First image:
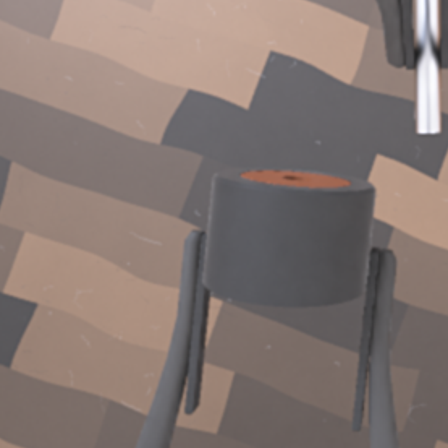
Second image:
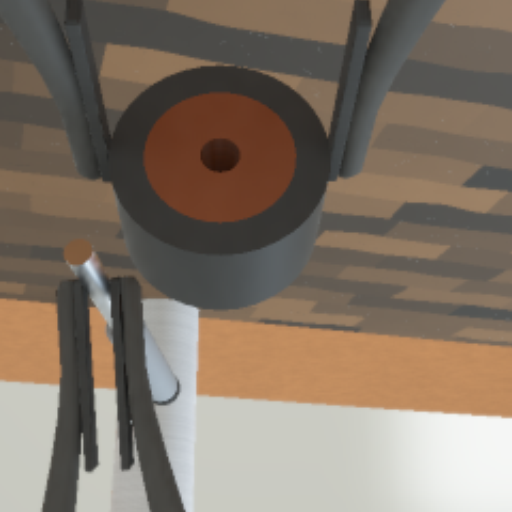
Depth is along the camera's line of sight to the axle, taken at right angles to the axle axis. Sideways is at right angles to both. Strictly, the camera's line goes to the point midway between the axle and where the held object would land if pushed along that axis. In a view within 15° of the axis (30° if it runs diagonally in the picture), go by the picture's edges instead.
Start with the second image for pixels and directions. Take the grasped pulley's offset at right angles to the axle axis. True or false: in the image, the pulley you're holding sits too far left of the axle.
False
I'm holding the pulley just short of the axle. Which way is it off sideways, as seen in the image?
Right.
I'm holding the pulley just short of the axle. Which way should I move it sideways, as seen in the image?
Left.
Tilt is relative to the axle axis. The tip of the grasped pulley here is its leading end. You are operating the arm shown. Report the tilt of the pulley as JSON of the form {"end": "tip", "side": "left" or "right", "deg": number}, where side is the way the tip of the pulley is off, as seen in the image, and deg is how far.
{"end": "tip", "side": "left", "deg": 6}
